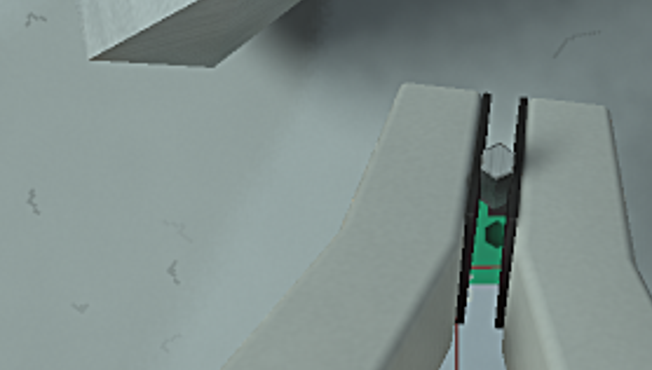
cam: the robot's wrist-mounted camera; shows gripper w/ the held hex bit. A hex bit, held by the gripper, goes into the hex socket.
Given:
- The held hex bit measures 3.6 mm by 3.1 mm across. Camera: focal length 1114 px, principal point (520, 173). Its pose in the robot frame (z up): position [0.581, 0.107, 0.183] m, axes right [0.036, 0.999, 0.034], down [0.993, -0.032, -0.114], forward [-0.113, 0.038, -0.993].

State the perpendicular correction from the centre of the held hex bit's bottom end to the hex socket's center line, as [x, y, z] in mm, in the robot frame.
[2.9, 0.8, 0.0]
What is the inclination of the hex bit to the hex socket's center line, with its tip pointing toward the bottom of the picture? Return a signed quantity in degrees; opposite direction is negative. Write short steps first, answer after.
Tip at (494, 195)
30 mm back along its center line: (497, 167)
If it were straight, that would be at (497, 167)
The difference has a component of 0.0 px toward the bottom of the picture
At about 9.81 px/mm, that's 0.0 / 9.81 = 0.0 mm
Its rear end leans asin(0.0 / 30) = 0° that way
So: 0
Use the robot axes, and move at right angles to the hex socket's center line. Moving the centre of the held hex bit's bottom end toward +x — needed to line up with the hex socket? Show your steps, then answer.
Move to the right ≈ 0.9 mm, along [0.04, 1.00, 0.00]
Move toward the bottom of the picture ≈ 2.9 mm, along [1.00, -0.04, 0.00]
x: 0.9 × 0.04 + 2.9 × 1.0 = 2.9 mm
So: Yes
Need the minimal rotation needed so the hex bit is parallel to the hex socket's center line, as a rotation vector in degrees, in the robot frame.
[0, 0, 0]
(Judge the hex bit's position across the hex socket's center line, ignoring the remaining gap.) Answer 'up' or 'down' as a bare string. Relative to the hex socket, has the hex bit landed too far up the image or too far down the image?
up
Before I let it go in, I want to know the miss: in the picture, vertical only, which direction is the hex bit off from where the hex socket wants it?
Up
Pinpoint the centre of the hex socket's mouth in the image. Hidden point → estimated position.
(497, 234)
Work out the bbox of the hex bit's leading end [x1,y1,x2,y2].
[481, 182, 507, 208]
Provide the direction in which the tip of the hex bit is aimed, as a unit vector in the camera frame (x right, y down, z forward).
[-0.03, 0.11, 0.99]
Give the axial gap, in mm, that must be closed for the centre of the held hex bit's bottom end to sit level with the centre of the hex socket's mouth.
Hard to tell from nearly end-on: probably 31 to 50 mm. A look from the side would settle it.
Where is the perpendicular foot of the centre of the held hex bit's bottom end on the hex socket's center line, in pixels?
(501, 218)
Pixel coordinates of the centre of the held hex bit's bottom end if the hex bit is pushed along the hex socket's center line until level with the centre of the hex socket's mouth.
(491, 216)
